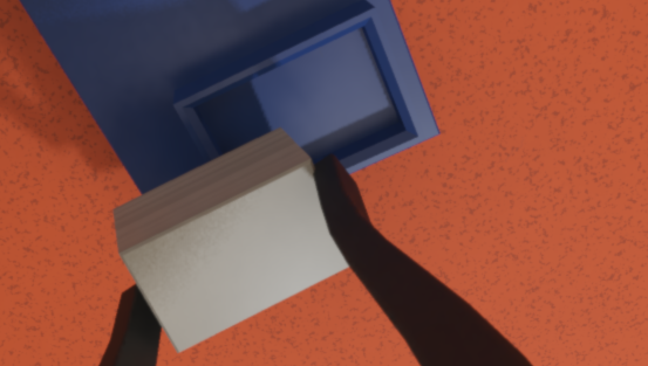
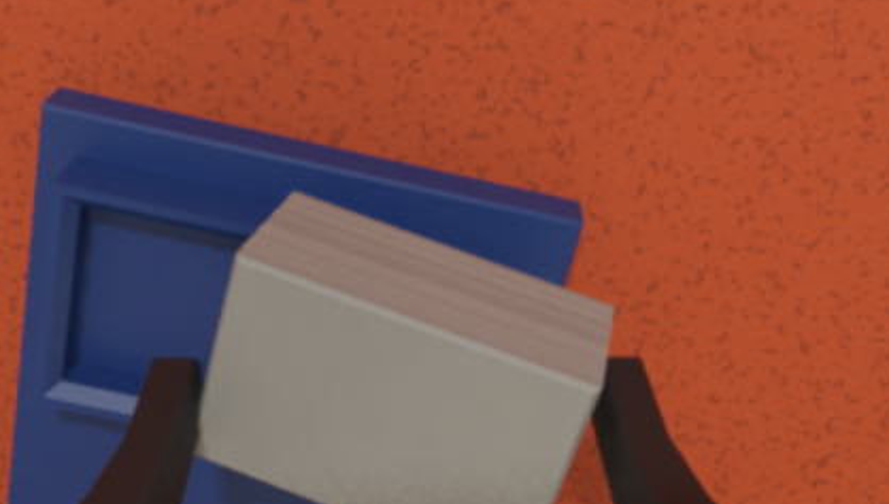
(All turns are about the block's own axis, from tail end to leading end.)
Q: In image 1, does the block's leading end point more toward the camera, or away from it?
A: away
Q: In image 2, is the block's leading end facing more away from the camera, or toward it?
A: away
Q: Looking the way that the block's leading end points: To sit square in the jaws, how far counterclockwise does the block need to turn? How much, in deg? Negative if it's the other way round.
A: 16
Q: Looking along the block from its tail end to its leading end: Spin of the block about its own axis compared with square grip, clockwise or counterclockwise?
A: clockwise
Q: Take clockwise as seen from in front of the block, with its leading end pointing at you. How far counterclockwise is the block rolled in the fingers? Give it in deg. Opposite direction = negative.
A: 16
